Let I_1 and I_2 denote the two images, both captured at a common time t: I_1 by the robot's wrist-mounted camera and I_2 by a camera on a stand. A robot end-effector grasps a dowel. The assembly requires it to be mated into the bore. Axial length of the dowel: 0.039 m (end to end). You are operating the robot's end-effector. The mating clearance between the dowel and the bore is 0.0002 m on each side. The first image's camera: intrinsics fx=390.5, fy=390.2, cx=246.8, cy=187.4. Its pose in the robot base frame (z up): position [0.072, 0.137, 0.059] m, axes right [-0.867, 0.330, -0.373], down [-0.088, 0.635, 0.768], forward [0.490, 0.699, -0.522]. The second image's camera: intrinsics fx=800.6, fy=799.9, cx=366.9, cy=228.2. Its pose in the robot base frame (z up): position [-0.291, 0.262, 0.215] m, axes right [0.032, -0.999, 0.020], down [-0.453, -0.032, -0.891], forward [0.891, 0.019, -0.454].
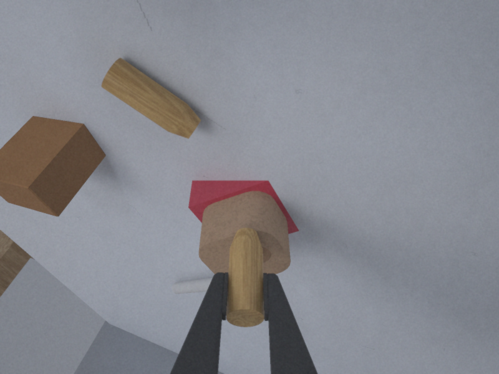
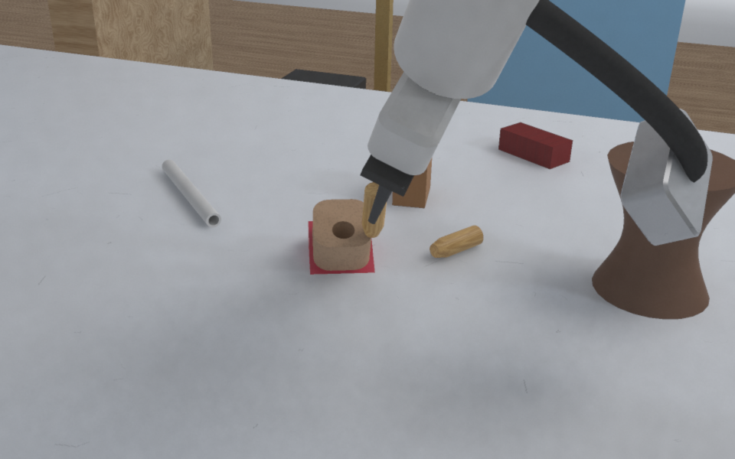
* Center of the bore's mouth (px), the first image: [256, 255]
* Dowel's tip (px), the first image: [246, 234]
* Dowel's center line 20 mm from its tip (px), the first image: [245, 274]
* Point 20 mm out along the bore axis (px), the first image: [256, 293]
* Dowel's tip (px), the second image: [372, 232]
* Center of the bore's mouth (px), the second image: [343, 229]
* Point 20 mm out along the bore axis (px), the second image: [344, 209]
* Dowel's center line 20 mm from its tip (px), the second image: [374, 211]
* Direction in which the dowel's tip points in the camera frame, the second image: [-0.06, 0.63, 0.77]
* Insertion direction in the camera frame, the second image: [-0.05, 0.63, 0.78]
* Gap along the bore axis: 1.6 mm
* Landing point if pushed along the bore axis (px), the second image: [371, 233]
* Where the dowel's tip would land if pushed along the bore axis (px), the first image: [246, 231]

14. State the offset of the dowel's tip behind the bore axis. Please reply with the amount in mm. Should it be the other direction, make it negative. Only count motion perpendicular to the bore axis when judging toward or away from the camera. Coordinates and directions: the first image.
-17.5

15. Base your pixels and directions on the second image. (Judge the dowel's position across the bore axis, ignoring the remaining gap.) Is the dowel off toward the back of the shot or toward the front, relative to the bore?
Toward the front

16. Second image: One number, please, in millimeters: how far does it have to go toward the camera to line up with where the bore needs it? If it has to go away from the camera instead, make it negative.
-1.3 mm
